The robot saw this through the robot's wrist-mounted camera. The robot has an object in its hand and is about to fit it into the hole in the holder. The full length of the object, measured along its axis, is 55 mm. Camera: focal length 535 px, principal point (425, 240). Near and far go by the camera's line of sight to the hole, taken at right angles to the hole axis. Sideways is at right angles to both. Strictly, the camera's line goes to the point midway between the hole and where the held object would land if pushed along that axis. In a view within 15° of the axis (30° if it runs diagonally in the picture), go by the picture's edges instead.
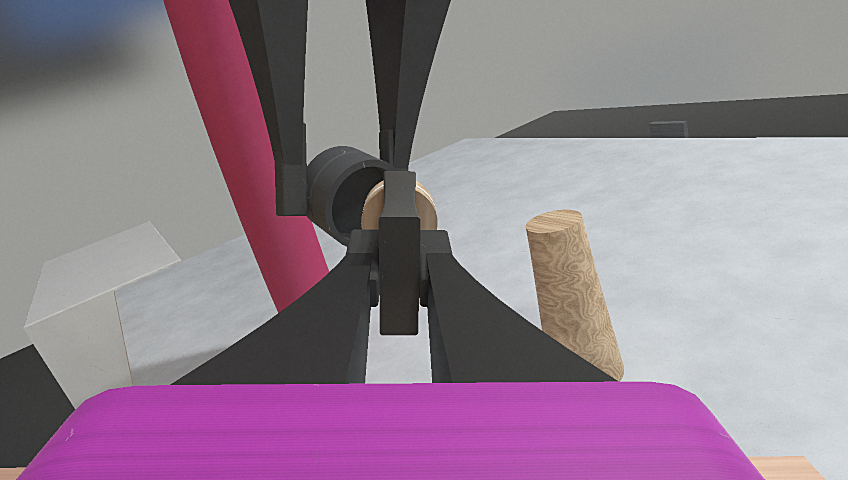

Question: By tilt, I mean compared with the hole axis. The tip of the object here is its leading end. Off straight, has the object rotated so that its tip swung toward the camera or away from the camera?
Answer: Away from the camera
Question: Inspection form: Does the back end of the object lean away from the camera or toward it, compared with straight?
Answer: The back end leans 29° toward the camera.
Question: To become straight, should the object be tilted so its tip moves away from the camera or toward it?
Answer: It should be tilted so its tip moves toward the camera.
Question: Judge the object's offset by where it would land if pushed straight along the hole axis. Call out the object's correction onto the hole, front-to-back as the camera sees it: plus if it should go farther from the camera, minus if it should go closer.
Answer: -5 mm
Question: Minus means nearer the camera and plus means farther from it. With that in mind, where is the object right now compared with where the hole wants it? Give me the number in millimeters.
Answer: +5 mm
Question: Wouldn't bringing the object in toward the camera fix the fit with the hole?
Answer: Yes
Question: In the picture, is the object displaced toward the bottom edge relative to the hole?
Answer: No
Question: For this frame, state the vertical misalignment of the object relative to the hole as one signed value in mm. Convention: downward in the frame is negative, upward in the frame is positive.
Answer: +4 mm
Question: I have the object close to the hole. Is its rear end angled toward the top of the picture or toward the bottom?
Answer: Bottom
